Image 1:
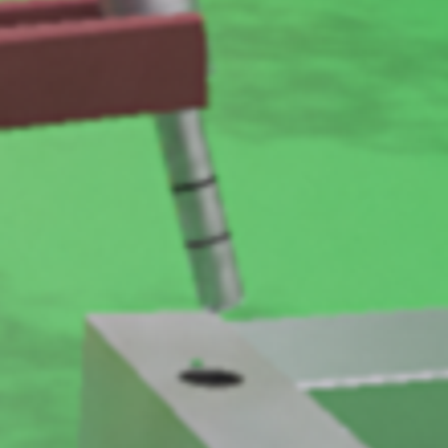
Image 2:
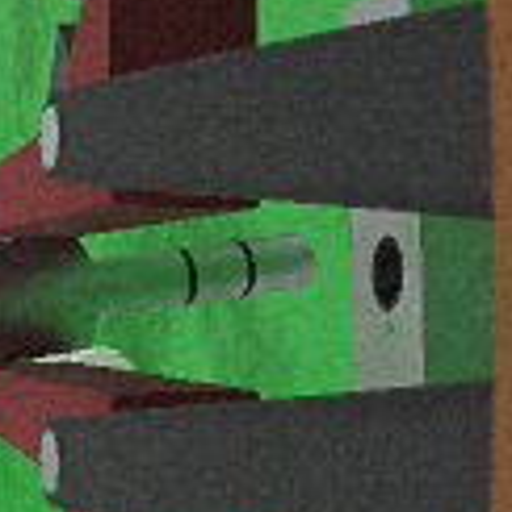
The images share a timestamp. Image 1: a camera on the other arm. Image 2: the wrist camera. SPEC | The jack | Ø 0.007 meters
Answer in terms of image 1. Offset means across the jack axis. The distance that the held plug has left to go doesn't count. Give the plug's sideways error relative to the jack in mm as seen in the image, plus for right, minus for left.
+1 mm

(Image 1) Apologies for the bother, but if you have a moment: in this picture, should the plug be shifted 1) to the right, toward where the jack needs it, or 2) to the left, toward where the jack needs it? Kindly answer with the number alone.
2

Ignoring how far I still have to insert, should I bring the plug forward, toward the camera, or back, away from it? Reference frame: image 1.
I should bring it back.

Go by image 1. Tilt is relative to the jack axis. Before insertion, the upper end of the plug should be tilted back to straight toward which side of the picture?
Right

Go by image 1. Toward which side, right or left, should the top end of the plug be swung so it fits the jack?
right

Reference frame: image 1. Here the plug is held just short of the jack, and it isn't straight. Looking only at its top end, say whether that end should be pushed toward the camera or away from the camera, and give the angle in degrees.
Toward the camera, 3°
